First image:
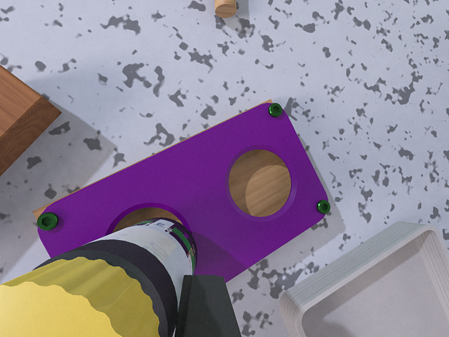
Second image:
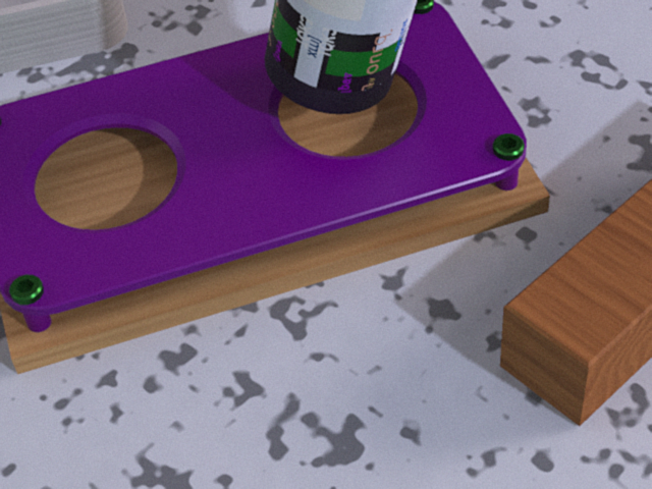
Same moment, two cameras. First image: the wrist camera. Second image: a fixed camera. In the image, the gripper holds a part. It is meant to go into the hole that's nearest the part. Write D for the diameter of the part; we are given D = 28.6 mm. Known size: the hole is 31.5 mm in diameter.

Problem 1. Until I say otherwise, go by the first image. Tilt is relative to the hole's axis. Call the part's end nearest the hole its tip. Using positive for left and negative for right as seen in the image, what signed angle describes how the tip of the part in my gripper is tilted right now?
-14°

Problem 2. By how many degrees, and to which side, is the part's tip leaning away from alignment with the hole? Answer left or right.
14 degrees, right

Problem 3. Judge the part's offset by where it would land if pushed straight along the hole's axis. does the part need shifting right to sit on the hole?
no

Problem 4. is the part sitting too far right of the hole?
yes

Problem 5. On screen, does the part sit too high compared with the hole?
No

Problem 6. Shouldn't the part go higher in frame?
Yes
